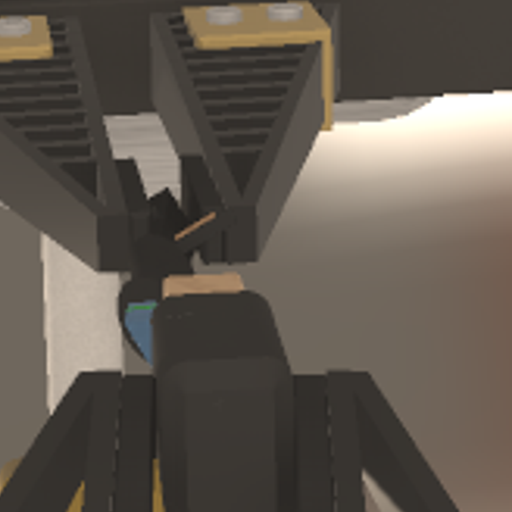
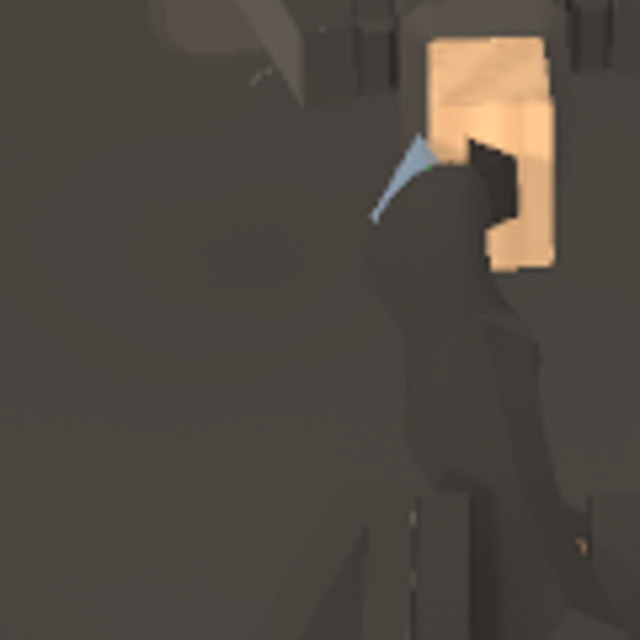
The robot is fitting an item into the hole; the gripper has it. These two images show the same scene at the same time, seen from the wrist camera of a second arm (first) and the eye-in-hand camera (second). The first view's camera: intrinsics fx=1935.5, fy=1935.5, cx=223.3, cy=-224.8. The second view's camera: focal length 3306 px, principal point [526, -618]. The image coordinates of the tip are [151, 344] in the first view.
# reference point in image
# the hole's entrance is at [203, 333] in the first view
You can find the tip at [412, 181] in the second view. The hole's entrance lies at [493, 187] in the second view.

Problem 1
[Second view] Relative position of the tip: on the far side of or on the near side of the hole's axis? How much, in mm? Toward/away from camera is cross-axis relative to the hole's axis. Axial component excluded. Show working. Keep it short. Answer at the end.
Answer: Tip at [412, 181], hole at [493, 187]
Gap along the axis ≈ 0.3 mm
Pushed straight in, it lands at [411, 178]
Its miss has a component of 16.0 px to the near side
Scale that way ≈ 17.09 px/mm
Offset = 16.0 / 17.09 = 0.9 mm
Answer: Near side, 0.9 mm
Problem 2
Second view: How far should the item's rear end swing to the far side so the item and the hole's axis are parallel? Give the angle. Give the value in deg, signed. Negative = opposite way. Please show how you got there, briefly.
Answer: Tip at [412, 181]
30 mm back along its center line: [497, 487]
If it were straight, that would be at [430, 542]
The difference has a component of 45.8 px to the near side
At about 19.95 px/mm, that's 45.8 / 19.95 = 2.3 mm
Its rear end leans asin(2.3 / 30) = 4° that way, so its tip points to the far side
Answer: 4
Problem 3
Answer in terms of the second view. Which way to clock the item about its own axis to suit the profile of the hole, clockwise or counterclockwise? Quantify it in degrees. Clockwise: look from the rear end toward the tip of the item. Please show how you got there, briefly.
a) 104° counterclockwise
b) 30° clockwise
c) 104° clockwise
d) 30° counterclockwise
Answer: Across its tip, its midline runs from [394, 174] to [429, 189]
Matched to the hole, that would run from [392, 183] to [431, 180]
So it's rolled about 30° clockwise
Answer: d
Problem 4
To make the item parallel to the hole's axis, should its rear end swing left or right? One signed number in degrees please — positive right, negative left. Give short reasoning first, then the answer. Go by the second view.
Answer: Tip at [412, 181]
30 mm back along its center line: [497, 487]
If it were straight, that would be at [430, 542]
The difference has a component of 71.6 px right
At about 23.27 px/mm, that's 71.6 / 23.27 = 3.1 mm
Its rear end leans asin(3.1 / 30) = 6° that way, so its tip points left
Answer: -6
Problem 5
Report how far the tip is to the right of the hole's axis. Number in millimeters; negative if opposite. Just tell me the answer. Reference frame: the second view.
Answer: -4.2
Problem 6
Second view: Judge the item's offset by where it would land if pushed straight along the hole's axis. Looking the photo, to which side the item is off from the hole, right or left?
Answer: Left
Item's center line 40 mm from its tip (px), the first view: [171, 233]
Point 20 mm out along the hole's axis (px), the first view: [186, 255]
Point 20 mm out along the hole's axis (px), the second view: [514, 412]
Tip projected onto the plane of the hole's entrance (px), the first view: [151, 345]
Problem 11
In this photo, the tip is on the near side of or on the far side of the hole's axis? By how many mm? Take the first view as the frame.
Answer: Far side, 0.1 mm
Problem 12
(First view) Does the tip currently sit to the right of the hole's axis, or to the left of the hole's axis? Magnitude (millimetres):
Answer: Left, 4.3 mm
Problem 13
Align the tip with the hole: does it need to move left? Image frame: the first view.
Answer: No
